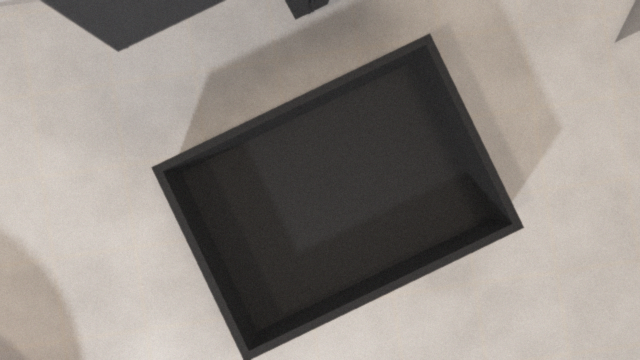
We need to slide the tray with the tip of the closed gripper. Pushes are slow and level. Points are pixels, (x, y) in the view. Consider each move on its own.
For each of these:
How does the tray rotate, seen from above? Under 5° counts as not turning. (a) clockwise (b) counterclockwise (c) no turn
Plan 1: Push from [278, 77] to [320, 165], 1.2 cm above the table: c
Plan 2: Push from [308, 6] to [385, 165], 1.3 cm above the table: a
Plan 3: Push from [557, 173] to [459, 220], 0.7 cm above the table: a
